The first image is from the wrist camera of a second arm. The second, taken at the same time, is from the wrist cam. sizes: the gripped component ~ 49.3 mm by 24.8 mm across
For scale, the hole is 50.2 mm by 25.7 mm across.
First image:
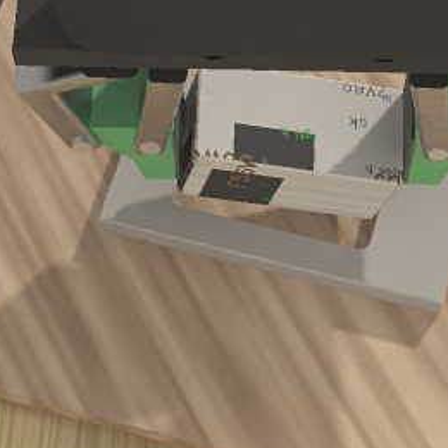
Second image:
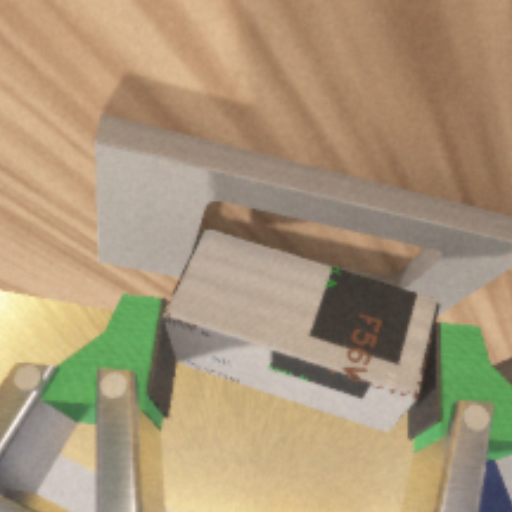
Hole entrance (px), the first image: [280, 182]
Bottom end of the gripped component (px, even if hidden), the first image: [278, 160]
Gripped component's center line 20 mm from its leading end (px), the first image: [301, 123]
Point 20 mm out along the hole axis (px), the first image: [282, 139]
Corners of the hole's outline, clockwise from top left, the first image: [197, 117], [392, 162], [367, 251], [168, 203]
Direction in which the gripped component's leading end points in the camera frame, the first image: [-0.22, 0.32, 0.92]
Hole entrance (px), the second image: [313, 256]
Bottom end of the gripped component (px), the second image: [313, 292]
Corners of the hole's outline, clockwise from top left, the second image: [208, 198], [448, 253], [392, 299], [189, 259]
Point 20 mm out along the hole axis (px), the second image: [307, 343]
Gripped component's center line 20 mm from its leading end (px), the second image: [284, 375]
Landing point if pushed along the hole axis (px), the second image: [315, 259]
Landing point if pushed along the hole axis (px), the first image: [278, 177]

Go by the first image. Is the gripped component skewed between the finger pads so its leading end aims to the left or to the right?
Left

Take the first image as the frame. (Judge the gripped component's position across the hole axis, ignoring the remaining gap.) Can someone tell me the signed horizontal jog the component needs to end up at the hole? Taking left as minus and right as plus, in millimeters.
+1 mm

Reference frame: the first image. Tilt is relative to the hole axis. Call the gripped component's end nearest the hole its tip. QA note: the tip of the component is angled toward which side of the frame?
Left

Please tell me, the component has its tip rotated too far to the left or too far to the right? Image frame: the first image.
Too far to the left.

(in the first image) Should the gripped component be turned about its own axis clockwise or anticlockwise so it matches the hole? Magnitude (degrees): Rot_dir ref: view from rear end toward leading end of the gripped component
Clockwise, 14°

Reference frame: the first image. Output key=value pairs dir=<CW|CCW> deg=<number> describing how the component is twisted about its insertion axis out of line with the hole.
dir=CCW deg=14

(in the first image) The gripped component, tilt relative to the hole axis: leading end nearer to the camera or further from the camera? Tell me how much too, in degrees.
Further, 4°

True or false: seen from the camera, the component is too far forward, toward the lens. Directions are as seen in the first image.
False

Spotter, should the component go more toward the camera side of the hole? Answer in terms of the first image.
Yes
